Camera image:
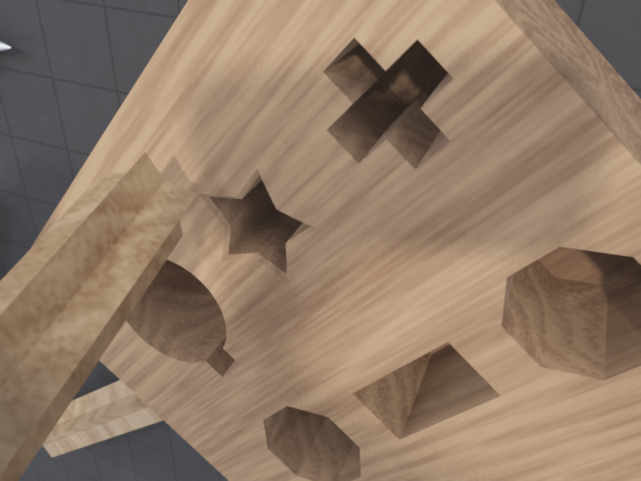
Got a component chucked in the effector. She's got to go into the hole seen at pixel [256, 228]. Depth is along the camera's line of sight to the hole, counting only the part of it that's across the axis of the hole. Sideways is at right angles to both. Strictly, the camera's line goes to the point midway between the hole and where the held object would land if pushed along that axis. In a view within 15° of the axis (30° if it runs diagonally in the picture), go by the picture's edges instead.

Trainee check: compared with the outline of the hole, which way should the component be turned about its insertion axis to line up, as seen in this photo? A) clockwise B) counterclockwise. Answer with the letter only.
B
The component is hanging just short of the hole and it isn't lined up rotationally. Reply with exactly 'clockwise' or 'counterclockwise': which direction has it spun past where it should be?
clockwise
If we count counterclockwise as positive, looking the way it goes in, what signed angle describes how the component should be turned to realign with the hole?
2°
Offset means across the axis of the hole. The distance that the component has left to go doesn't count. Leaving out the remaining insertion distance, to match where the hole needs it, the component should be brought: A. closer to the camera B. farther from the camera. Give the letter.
A
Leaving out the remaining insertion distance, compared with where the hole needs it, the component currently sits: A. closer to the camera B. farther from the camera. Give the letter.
B
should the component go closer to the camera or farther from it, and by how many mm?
closer to the camera, 1.0 mm
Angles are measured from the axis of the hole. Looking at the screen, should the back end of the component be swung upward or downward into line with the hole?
upward
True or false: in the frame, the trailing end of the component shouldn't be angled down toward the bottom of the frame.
True
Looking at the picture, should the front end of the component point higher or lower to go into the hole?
lower
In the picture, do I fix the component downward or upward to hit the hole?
Fix it downward in the picture.
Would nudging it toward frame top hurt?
Yes
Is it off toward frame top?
Yes
